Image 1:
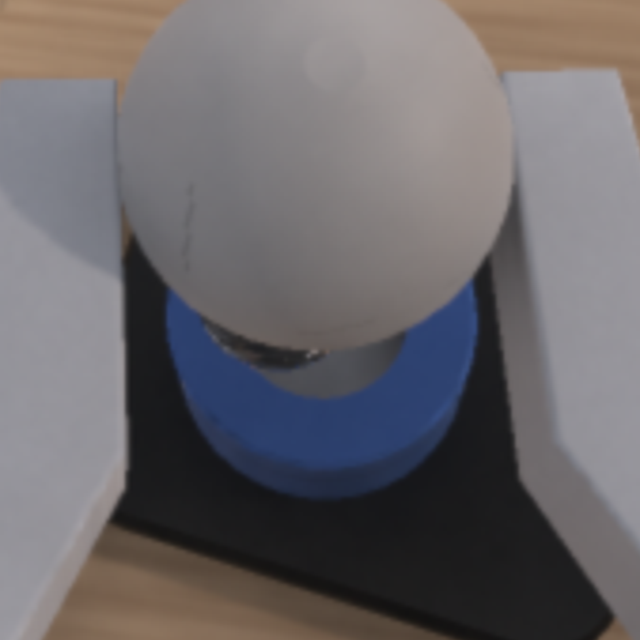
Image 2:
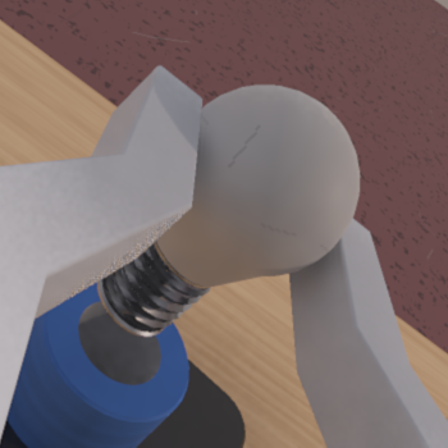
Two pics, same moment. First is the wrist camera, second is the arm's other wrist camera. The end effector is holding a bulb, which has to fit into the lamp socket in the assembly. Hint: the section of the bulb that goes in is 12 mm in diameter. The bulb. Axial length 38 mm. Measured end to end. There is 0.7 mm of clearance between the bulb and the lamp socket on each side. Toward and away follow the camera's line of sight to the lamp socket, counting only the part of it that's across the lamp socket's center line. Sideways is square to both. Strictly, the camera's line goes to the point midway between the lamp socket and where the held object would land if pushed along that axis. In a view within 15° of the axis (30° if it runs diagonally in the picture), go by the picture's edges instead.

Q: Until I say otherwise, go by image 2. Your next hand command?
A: Tilt the bulb's top 5° to the left and 5° nearer to the camera, pivoting on its bottom. Move the bulb 3 mm to the right and 2 mm further from the camera. Then guide it straight in.
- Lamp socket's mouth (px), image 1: (320, 311)
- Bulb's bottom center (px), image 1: (274, 294)
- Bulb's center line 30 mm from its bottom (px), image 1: (319, 123)
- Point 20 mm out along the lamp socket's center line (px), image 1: (319, 229)
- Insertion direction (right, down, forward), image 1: [0.11, 0.45, 0.89]
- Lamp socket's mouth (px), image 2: (120, 341)
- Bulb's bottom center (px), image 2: (130, 300)
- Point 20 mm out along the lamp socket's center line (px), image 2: (202, 252)
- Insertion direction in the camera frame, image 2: [-0.60, 0.70, 0.39]
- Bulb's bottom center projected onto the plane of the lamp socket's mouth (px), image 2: (99, 335)
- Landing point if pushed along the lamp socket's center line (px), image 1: (277, 323)

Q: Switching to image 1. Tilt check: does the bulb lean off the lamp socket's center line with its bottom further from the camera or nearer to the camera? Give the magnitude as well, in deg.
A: Nearer, 3°

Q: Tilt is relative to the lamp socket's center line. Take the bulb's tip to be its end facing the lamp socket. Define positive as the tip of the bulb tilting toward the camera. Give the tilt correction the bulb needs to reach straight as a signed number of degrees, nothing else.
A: -3
